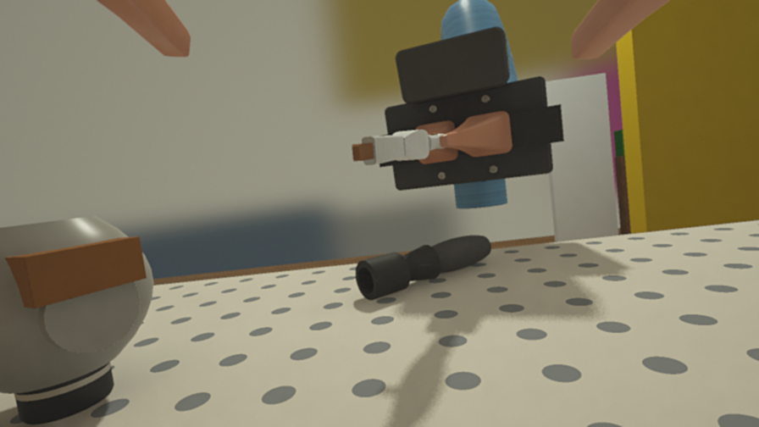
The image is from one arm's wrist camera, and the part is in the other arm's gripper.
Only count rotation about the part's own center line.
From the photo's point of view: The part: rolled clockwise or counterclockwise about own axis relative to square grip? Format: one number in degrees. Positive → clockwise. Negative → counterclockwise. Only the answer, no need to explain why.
4
